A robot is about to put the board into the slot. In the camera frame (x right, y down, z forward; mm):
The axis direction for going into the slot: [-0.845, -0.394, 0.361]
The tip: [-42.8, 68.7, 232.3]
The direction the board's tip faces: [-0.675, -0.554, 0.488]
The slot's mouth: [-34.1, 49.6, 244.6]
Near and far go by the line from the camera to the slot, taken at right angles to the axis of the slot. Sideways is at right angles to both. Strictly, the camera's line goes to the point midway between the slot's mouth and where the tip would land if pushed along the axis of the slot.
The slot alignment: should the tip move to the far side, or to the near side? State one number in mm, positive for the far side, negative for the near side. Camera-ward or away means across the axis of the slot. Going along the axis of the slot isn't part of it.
4.5
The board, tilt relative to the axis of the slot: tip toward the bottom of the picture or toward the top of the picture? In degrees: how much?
15 deg up
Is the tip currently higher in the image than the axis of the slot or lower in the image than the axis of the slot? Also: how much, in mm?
23.5 mm lower
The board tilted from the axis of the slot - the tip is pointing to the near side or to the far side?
Far side
